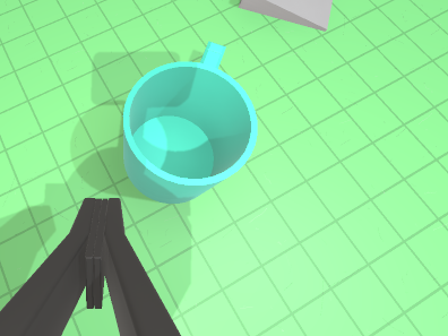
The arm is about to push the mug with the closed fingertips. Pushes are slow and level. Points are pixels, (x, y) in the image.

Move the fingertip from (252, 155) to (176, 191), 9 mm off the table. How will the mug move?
It slides, and turns clockwise by about 45° (seen from above).
